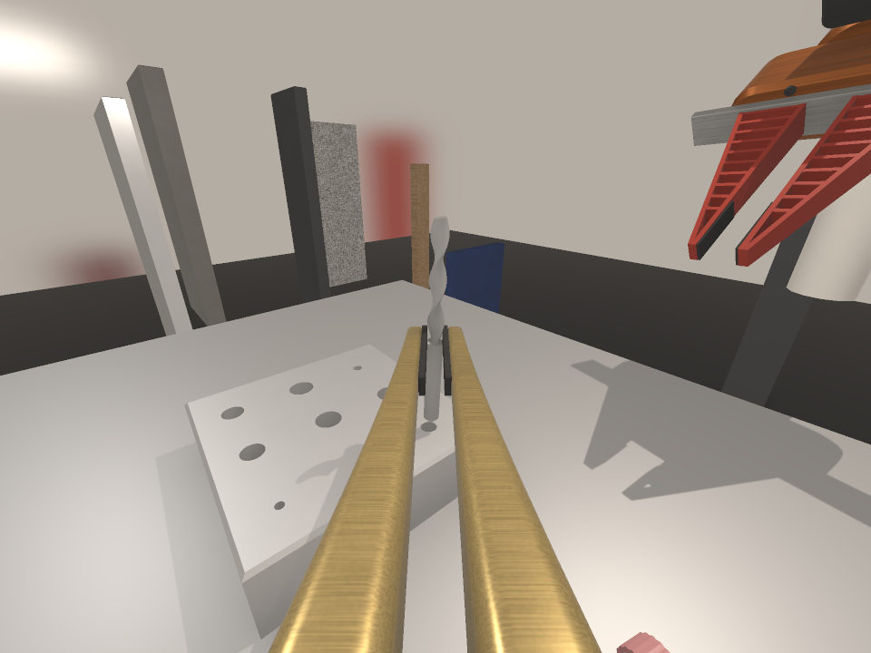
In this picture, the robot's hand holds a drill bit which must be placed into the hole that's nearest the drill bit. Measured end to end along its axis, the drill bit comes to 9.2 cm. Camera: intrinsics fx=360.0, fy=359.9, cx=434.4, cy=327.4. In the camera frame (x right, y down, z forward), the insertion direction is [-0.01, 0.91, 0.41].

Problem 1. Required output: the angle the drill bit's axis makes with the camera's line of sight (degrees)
50

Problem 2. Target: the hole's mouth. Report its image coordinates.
[428, 426]

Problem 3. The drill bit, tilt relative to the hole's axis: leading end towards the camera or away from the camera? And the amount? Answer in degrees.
2° away

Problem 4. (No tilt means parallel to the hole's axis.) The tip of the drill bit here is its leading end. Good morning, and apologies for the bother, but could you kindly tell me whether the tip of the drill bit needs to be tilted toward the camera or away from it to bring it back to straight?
Toward

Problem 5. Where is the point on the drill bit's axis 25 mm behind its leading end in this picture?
[433, 373]

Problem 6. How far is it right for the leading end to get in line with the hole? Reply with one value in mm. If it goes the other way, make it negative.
-1.1

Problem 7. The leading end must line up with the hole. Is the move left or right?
left

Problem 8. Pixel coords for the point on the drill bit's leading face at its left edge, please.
[425, 416]

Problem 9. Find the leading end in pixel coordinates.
[431, 417]

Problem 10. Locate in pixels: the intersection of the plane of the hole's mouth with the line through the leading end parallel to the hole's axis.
[431, 429]

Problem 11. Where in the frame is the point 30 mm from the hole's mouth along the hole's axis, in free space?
[428, 373]

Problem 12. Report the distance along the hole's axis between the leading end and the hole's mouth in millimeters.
7.3 mm

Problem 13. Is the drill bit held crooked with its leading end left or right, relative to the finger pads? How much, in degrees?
2° left

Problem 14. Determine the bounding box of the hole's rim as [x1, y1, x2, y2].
[421, 421, 436, 431]

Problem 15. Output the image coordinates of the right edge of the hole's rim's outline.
[436, 426]

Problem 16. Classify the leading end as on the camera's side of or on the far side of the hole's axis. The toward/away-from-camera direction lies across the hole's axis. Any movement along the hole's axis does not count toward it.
camera's side

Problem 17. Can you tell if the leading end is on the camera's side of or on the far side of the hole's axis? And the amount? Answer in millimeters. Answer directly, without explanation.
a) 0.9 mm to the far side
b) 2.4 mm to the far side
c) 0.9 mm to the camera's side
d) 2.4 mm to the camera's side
d

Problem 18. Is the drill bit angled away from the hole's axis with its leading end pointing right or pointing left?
left

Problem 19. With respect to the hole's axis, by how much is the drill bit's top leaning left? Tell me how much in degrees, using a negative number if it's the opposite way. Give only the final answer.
-2

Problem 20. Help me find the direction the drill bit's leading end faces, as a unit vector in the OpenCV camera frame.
[-0.04, 0.90, 0.44]

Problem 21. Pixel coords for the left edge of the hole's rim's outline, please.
[421, 426]

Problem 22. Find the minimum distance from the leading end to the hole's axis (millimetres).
2.7
